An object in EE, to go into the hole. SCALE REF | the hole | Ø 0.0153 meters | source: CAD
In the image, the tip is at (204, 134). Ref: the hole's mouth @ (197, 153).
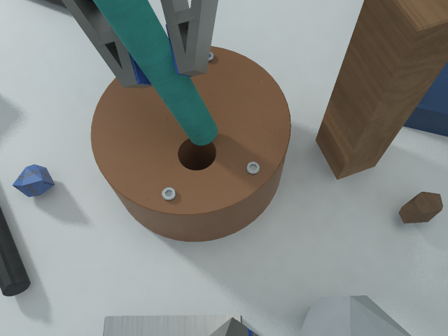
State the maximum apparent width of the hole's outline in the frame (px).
39 px

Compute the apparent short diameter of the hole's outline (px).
34 px

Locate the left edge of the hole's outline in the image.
(177, 156)

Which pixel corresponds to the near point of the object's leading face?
(206, 143)

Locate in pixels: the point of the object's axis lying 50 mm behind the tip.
(151, 49)

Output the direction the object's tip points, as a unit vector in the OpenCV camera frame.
[0.27, 0.43, 0.86]

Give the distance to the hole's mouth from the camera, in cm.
16.0 cm

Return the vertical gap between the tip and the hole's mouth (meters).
0.0025 m

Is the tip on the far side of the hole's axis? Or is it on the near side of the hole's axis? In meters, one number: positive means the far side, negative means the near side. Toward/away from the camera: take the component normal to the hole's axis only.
0.0064

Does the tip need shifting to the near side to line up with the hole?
yes

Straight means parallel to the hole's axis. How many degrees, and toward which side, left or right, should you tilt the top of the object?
14 degrees, right

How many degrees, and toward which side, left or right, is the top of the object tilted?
14 degrees, left
